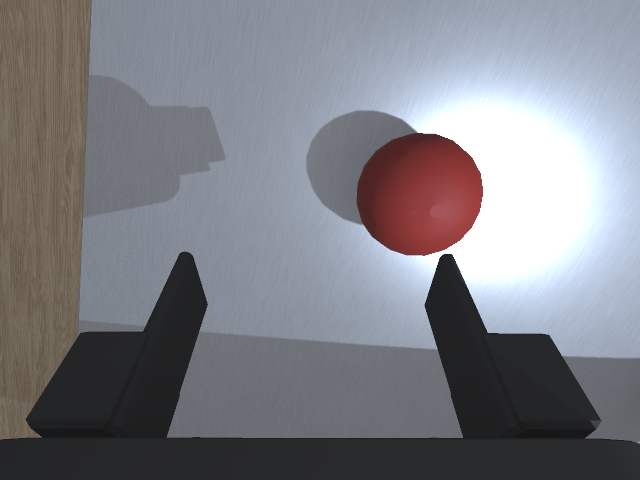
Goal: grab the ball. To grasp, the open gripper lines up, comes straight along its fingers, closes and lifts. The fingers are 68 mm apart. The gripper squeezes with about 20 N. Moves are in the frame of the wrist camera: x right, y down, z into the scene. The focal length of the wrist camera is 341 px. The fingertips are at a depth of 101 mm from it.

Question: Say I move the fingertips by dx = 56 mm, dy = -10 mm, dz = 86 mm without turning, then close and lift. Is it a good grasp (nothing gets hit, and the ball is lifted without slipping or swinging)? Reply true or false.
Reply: false

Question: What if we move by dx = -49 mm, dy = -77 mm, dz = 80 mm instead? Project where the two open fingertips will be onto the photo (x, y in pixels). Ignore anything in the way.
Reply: [161, 116] and [289, 117]

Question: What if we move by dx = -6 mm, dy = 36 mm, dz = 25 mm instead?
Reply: [209, 368] and [393, 368]

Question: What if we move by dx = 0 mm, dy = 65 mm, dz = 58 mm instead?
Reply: [245, 402] and [390, 403]

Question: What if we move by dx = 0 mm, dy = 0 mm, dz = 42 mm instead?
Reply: [237, 267] and [398, 268]

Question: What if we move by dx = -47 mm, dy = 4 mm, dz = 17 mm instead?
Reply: [82, 284] and [279, 285]

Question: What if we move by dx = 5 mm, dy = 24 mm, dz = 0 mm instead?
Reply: [220, 360] and [449, 361]

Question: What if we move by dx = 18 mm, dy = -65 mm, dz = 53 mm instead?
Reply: [281, 120] and [431, 121]

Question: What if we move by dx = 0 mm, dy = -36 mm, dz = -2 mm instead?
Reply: [199, 156] and [433, 158]
